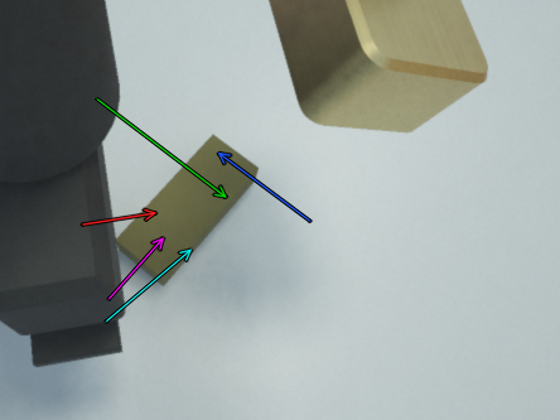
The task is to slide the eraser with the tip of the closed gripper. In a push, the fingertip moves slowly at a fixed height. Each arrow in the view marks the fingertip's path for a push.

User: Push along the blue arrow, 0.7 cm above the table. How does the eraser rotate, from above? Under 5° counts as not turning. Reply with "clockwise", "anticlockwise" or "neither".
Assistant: anticlockwise
